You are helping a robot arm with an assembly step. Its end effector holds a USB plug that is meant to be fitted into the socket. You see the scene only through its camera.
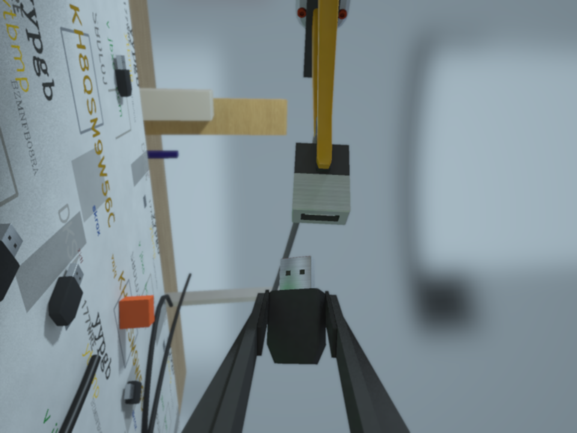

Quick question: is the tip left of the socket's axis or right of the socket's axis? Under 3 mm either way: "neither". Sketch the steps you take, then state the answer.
Tip at (297,258), socket at (319,217)
Gap along the axis ≈ 7.3 mm
Pushed straight in, it lands at (298,240)
Its miss has a component of 20.5 px left
Scale that way ≈ 2.88 px/mm
Offset = 20.5 / 2.88 = 7.1 mm
Final answer: left

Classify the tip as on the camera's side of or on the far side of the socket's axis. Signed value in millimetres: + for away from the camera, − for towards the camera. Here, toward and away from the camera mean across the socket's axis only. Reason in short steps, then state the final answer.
Tip at (297,258), socket at (319,217)
Gap along the axis ≈ 7.3 mm
Pushed straight in, it lands at (298,240)
Its miss has a component of 23.2 px away from the camera
Scale that way ≈ 1.13 px/mm
Offset = 23.2 / 1.13 = 20.5 mm
Final answer: 20.5

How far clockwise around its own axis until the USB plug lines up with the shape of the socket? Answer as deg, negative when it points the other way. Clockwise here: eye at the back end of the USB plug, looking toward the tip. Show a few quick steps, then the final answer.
Across its tip, its midline runs from (282,260) to (313,257)
Matched to the socket, that would run from (281,258) to (314,259)
So it's rolled about 22° counterclockwise
Final answer: 22

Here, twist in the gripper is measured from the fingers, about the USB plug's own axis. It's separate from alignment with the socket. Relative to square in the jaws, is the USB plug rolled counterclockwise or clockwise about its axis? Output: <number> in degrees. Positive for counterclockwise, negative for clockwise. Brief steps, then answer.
Across its tip, its midline runs from (282,260) to (313,257)
Square in the fingers, that would run from (281,258) to (314,259)
So it's rolled about 21° counterclockwise
Final answer: 21

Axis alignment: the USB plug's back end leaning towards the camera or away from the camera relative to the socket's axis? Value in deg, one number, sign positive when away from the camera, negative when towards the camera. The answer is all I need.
2

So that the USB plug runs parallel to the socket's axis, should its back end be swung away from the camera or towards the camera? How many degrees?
towards, 2 degrees

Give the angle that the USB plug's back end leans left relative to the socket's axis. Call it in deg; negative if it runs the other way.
-2

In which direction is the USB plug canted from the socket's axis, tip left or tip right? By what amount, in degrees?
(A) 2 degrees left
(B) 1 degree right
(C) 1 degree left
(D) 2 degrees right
A

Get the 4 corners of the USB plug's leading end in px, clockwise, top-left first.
(280,258), (311,255), (315,259), (284,261)

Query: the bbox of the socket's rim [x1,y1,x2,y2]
[300, 213, 340, 221]

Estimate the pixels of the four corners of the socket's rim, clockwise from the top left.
(301,213), (340,215), (338,221), (300,219)

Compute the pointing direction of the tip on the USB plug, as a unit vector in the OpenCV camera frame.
[0.03, -0.91, 0.40]

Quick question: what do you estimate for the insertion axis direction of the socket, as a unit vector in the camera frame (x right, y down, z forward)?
[0.05, -0.90, 0.43]

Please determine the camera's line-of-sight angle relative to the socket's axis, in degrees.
65 degrees

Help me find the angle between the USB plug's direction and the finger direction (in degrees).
57 degrees

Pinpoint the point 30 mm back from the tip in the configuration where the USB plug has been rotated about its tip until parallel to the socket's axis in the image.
(293,345)

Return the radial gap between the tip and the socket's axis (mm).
21.6 mm
